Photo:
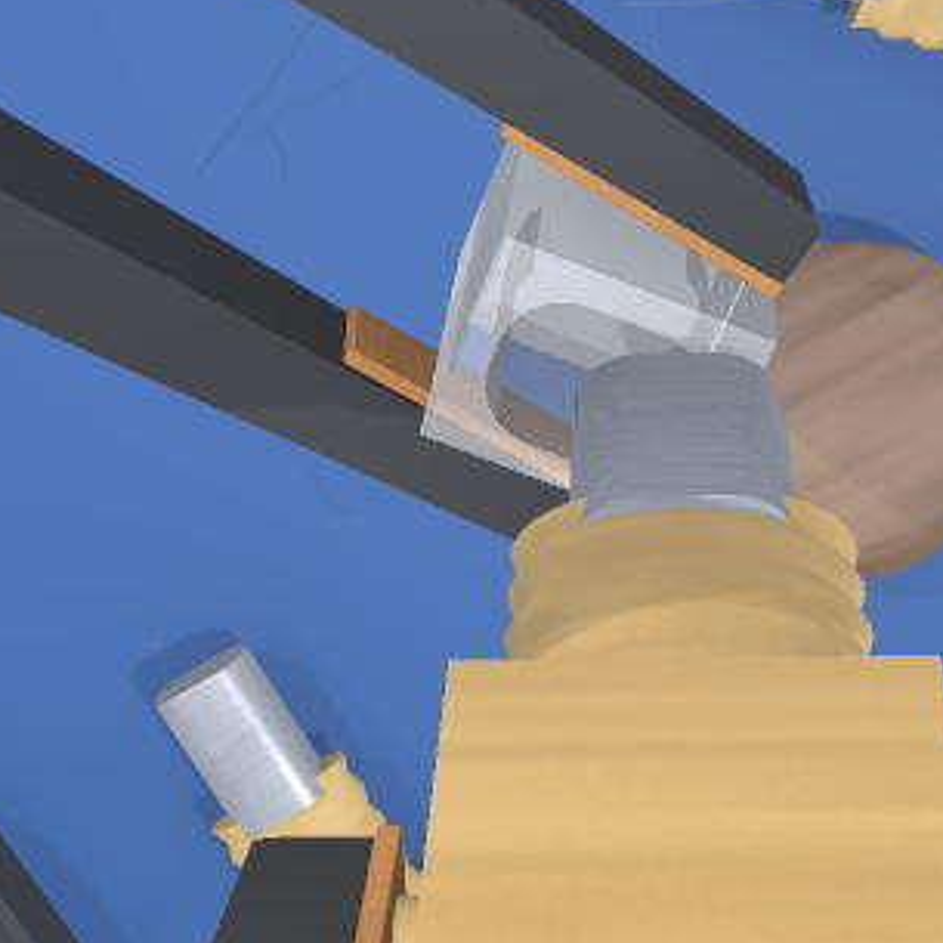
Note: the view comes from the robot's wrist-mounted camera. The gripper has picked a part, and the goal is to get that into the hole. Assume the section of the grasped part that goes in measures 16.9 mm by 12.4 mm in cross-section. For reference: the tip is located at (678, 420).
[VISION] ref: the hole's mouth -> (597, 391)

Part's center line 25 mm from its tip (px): (685, 564)
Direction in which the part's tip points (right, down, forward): [-0.02, -0.44, 0.90]
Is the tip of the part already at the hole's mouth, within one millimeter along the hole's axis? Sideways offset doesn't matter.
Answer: Yes
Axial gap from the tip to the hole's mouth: 0.8 mm
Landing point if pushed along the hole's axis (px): (678, 416)
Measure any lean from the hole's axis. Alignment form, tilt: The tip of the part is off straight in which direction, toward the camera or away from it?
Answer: The tip is off straight by 2° away from the camera.
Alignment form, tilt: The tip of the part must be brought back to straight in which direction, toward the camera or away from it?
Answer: The tip must be brought back 2° toward the camera.
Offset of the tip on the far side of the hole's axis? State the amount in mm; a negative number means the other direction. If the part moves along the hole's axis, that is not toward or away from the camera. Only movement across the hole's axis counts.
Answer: 1.8
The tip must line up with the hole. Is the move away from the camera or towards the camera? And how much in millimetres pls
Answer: 1.8 mm towards
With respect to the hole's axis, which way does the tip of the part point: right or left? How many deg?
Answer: 1° left
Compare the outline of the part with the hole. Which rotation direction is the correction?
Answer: Clockwise
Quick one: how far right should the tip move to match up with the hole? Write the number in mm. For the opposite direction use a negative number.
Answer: -6.7
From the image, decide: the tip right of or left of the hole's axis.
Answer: Right
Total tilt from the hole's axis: 2°
